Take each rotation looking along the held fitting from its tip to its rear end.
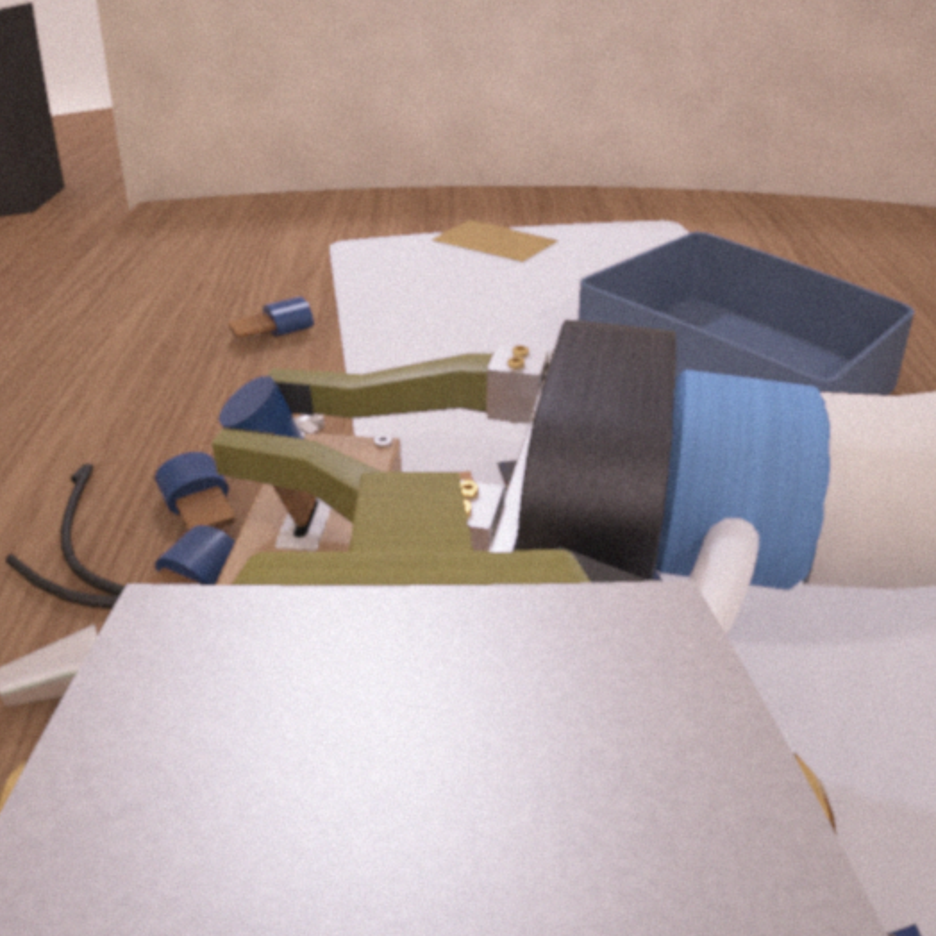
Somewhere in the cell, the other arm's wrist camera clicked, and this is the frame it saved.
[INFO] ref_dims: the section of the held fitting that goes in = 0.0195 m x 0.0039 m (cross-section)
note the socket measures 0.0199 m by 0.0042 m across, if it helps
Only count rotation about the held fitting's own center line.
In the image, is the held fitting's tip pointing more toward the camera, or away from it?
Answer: away
